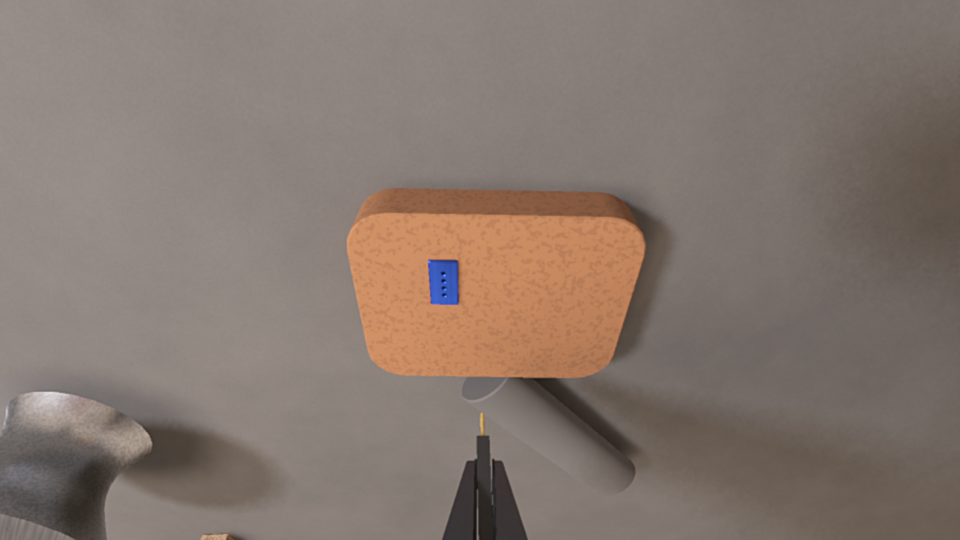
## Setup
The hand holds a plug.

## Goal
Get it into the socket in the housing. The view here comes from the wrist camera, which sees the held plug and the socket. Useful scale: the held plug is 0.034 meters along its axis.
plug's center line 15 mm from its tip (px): (483, 474)
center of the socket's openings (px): (443, 284)
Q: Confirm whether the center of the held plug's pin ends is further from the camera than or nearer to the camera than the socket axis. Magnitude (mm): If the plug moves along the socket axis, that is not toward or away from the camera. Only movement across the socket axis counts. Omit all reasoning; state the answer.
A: 33.8 mm further
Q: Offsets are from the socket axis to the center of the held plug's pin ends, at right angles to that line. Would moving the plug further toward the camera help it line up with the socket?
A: Yes
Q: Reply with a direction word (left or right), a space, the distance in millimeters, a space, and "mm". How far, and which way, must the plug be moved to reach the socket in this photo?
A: left 12.5 mm
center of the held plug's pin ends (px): (482, 419)
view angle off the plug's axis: 68°
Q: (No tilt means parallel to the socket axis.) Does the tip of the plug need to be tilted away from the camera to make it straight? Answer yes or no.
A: yes
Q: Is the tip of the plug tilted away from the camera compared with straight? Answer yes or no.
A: no
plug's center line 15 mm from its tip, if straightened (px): (482, 469)
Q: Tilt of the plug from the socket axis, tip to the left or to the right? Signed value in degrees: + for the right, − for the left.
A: -2
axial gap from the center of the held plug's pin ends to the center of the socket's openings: 19.1 mm
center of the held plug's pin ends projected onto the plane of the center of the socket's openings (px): (482, 366)
